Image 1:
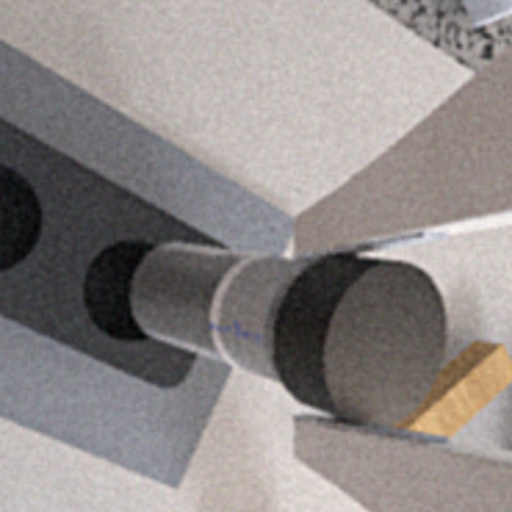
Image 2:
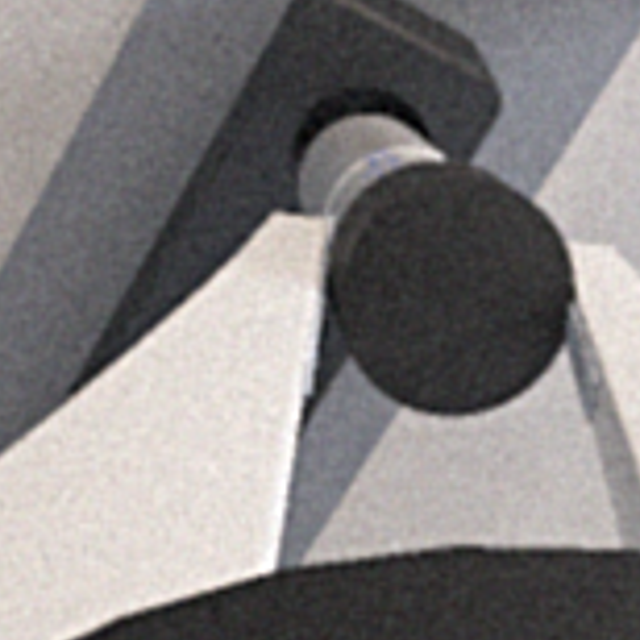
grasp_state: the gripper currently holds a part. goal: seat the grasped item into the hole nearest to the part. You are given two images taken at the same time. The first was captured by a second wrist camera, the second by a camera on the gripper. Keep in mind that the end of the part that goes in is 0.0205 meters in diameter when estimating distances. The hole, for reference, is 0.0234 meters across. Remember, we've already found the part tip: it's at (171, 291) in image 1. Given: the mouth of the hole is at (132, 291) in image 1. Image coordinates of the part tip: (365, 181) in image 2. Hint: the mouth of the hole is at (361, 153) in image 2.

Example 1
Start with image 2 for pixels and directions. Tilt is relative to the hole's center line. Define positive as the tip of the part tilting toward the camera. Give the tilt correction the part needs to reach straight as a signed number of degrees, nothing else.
9
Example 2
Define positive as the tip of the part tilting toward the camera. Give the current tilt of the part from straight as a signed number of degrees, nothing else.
-9
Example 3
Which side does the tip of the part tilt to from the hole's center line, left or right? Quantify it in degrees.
left, 8 deg
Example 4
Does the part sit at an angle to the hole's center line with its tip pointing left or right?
left
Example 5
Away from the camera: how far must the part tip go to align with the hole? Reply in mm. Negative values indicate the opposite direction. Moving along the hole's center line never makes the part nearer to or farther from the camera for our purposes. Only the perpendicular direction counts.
2.3
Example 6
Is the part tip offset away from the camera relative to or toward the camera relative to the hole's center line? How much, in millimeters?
toward, 2.3 mm
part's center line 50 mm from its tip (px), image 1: (338, 333)
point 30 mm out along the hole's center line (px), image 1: (181, 295)
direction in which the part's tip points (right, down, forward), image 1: [-0.53, -0.18, 0.83]
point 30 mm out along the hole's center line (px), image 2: (370, 224)
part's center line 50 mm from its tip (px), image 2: (437, 270)
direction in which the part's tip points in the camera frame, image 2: [-0.17, -0.09, 0.98]
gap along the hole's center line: 19.0 mm
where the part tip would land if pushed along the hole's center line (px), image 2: (359, 140)
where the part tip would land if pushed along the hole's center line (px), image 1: (142, 289)
